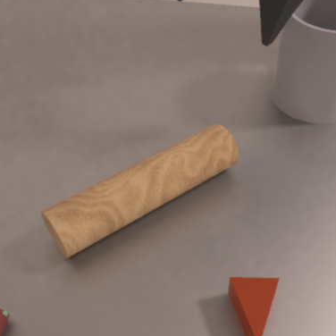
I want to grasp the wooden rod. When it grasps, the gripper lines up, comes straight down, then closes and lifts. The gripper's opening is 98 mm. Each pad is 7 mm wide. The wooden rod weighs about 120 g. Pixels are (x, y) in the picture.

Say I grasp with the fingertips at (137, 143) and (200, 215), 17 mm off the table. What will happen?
It's held firmly, and lifts cleanly.
